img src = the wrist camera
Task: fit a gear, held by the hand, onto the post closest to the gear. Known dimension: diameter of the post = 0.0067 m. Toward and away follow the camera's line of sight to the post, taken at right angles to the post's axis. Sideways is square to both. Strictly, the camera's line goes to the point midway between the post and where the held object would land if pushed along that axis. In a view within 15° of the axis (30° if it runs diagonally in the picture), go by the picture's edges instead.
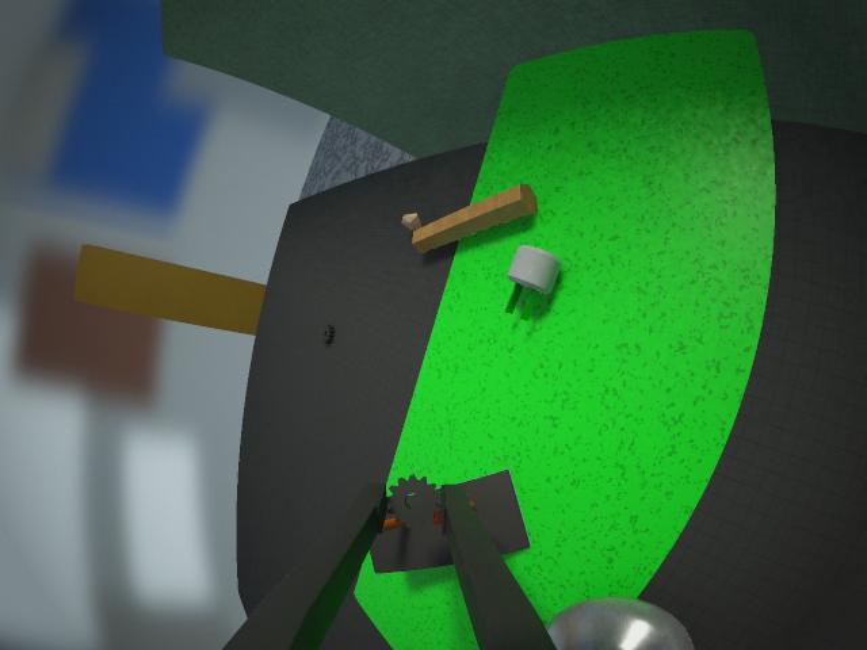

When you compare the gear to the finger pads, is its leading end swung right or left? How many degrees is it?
0 degrees
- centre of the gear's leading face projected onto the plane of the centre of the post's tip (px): [429, 497]
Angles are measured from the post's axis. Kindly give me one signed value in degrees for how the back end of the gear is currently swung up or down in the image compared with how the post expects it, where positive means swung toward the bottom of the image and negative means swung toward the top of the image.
+7°
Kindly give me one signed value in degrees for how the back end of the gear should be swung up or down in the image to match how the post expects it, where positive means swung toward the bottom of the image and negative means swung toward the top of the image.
-7°
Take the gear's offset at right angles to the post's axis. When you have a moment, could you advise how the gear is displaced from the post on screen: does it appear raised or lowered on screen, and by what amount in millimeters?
Raised, 10.6 mm
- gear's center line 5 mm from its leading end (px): [413, 501]
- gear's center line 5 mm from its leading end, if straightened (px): [409, 500]
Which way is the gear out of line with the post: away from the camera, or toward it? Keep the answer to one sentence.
It is out of line away from the camera.
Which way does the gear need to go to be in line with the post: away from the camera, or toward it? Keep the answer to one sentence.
It needs to go toward the camera.
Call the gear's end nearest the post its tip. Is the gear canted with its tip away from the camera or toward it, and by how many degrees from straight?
Tip away from the camera, 20°
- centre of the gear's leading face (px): [414, 500]
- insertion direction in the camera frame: [0.36, 0.39, 0.85]
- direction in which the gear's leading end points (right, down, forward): [0.01, 0.40, 0.92]
